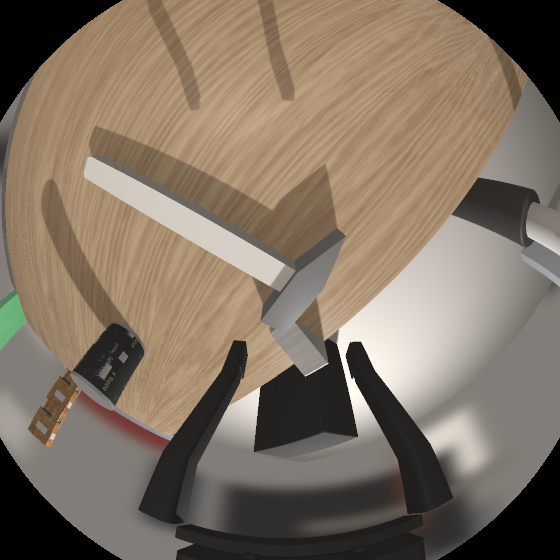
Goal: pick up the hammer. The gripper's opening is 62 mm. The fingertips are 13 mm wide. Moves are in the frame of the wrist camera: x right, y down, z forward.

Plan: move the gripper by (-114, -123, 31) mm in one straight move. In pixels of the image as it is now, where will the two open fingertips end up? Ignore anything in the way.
(139, 194) and (194, 184)

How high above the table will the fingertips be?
-2 mm

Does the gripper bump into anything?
Yes

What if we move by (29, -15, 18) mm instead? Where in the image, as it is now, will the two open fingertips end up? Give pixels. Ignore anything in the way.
(293, 319) and (377, 318)

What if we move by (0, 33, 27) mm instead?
(254, 375) and (333, 375)
